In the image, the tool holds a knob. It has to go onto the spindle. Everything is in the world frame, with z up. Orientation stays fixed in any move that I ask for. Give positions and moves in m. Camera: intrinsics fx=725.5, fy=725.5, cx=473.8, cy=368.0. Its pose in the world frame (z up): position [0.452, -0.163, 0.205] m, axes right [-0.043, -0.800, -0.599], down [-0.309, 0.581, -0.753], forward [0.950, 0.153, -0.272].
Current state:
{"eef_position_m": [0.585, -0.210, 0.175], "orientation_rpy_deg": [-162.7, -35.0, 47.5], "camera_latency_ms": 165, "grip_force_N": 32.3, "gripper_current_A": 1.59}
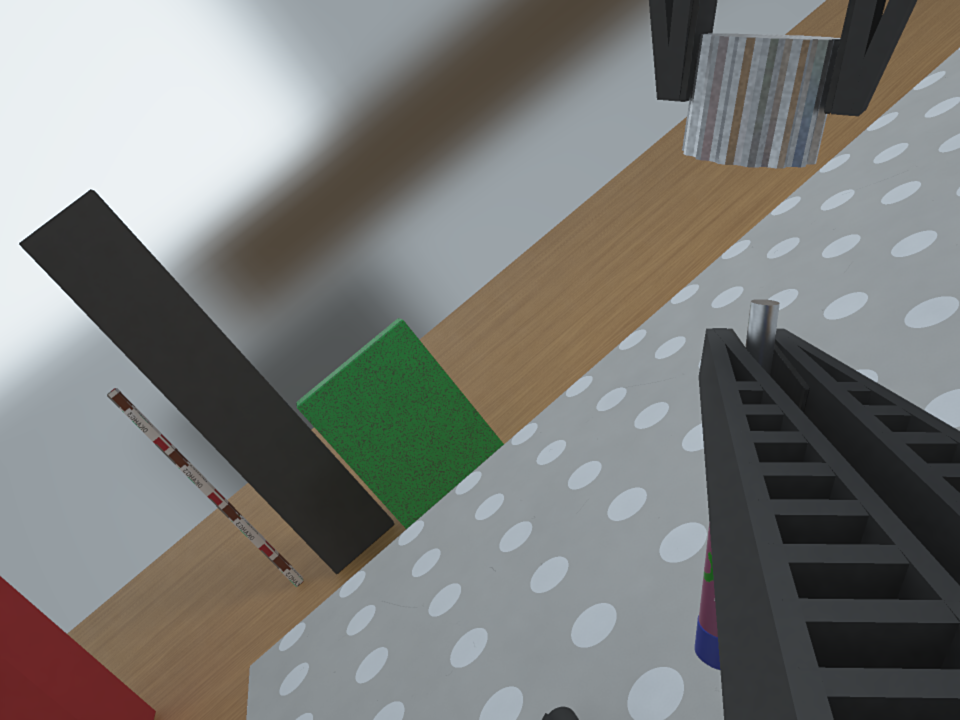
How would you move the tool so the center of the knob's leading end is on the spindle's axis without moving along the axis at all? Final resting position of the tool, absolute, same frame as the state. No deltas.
[0.580, -0.213, 0.173]
